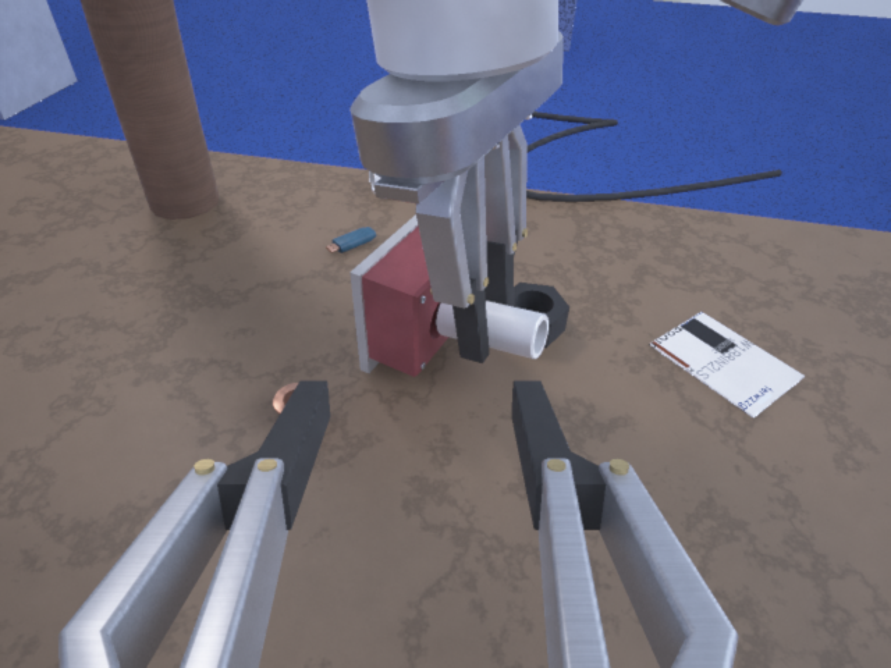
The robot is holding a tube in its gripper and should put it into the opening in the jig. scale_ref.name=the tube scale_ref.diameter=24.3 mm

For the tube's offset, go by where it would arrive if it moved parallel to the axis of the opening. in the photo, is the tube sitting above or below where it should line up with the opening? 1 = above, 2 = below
1
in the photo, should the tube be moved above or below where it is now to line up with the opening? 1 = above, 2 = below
2
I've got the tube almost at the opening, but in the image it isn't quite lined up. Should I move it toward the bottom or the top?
bottom
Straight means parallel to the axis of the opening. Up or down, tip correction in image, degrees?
Up 6.1°
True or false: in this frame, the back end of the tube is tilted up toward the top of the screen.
True
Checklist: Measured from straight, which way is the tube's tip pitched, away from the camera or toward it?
The tip is pitched 5.5° away from the camera.
